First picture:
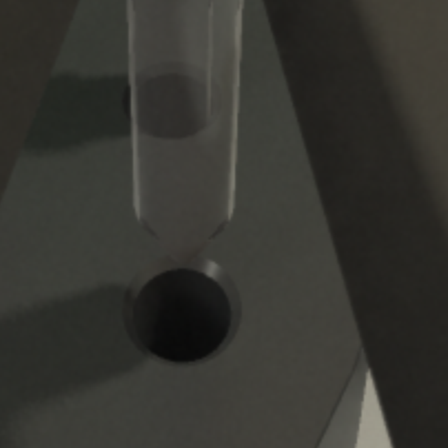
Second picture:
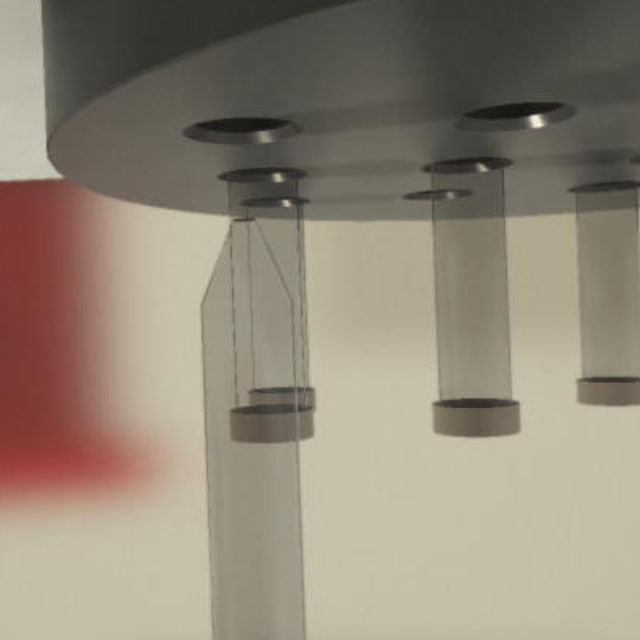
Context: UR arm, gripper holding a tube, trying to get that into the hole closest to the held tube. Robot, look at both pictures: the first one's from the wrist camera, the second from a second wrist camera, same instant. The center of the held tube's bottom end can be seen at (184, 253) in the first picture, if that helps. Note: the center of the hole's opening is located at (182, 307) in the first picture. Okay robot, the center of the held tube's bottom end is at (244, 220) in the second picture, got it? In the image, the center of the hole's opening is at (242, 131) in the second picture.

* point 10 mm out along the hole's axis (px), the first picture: (182, 269)
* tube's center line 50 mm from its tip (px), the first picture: (184, 30)
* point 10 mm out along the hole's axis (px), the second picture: (245, 193)
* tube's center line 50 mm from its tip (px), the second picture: (255, 532)
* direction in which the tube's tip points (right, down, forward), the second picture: [-0.04, -1.00, 0.03]
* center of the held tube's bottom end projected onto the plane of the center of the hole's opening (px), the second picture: (240, 131)
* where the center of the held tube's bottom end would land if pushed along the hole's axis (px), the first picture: (183, 307)
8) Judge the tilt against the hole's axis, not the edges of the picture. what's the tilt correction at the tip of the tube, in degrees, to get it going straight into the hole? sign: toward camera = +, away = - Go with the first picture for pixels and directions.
+2.0°
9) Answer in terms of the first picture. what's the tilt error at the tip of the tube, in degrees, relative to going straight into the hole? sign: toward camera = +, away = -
-2.0°
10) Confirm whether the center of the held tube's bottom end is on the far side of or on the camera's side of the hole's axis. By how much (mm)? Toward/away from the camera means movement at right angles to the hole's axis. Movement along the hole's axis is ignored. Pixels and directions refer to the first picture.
0.0 mm
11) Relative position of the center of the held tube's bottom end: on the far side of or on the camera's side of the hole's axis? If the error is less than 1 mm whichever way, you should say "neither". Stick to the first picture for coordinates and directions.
neither
